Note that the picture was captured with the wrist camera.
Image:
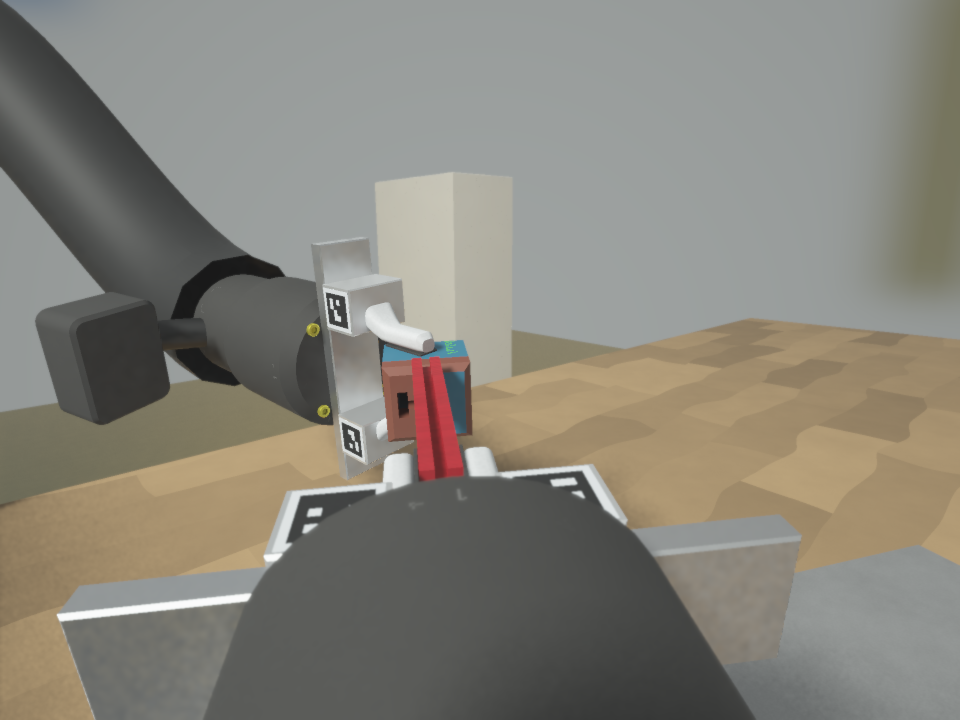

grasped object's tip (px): (426,370)
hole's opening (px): (411,404)
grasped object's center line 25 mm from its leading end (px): (430,401)
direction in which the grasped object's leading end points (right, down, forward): [-0.13, -0.32, 0.94]
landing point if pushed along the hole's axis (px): (425,367)
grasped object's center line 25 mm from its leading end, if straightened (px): (429,401)
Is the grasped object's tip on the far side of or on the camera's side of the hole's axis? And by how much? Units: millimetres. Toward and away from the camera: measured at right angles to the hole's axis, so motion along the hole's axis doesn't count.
12.6 mm to the camera's side
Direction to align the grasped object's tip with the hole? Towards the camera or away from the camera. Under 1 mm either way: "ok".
away
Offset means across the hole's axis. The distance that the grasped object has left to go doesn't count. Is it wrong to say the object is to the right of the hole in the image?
No
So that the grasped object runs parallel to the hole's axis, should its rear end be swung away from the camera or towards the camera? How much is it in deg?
0 degrees
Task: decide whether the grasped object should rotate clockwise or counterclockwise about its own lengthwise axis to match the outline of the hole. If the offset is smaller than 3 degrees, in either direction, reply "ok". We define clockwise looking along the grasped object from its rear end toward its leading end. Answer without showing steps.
ok
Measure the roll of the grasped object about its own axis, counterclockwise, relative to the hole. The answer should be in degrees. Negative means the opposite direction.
0
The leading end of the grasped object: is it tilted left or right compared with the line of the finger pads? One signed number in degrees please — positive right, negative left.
-1
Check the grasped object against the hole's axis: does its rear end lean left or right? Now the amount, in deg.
1 degree right
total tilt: 1 degree
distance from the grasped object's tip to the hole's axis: 13.6 mm
